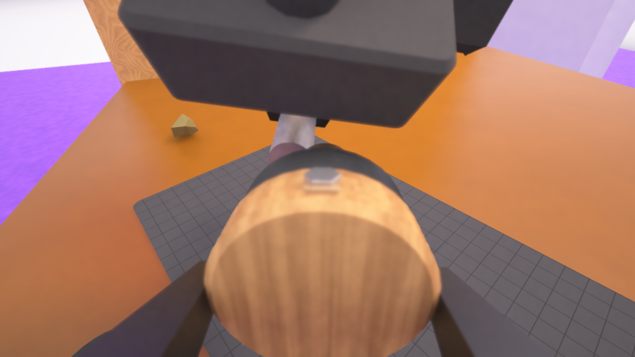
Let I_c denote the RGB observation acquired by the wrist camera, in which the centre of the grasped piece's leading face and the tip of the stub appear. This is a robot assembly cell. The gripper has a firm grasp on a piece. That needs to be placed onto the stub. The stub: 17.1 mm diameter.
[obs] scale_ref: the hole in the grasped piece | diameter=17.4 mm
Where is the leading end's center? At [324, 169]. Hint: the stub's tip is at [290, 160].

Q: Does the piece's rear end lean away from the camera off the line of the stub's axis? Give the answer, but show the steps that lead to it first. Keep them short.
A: If it were straight, the piece would be seen about 39° from end-on
It's seen about 24° from end-on
Its rear end leans 39 - 24 = 15° towards the camera, so its leading end points away from the camera
So: No
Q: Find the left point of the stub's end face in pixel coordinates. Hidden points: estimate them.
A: [268, 158]
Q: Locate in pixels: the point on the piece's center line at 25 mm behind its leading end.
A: [323, 203]
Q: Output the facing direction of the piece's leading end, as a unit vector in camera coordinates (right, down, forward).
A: [0.04, -0.44, 0.90]
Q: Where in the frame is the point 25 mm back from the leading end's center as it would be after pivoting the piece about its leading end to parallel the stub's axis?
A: [323, 219]
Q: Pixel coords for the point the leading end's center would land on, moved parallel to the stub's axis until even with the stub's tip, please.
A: [325, 165]
